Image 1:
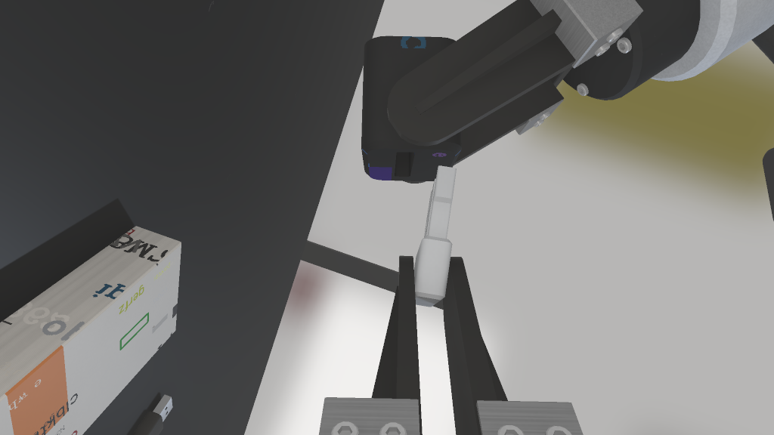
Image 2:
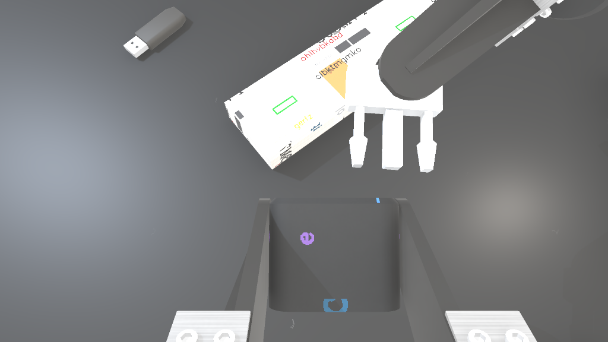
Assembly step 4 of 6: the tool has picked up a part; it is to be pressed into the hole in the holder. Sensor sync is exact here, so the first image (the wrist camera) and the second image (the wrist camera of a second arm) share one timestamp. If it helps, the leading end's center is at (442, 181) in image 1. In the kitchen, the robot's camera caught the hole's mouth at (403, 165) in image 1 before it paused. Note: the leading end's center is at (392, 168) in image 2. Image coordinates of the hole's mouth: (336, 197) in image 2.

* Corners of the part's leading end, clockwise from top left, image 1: (438, 165), (456, 168), (446, 195), (430, 192)
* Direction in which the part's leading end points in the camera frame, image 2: [-0.06, 0.97, -0.22]
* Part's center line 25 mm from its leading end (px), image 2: (393, 100)
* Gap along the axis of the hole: 10 mm
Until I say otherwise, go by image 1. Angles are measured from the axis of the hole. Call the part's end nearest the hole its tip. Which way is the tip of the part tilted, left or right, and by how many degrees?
Right, 8 degrees
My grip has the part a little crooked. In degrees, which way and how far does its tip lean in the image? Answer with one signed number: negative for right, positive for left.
-8°
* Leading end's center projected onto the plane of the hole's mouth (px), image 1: (442, 149)
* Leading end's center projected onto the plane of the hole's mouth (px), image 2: (392, 197)
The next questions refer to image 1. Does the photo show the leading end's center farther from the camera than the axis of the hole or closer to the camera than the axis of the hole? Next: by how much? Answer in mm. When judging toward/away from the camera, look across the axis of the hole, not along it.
Closer, 17 mm
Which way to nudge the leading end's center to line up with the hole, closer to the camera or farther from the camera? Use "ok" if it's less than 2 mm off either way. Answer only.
Farther
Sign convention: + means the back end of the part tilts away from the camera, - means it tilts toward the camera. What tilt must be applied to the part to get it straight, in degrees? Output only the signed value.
+4
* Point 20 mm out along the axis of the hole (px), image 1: (403, 223)
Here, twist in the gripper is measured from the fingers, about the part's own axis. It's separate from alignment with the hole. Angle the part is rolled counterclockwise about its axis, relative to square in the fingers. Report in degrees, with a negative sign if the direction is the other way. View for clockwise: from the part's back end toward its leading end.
0
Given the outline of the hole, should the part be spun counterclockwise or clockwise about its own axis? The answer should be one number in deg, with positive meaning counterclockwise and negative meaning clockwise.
-1
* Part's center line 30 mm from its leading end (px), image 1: (428, 279)
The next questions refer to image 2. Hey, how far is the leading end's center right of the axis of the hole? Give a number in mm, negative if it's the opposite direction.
20
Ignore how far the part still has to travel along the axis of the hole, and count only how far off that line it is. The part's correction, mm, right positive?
-20 mm
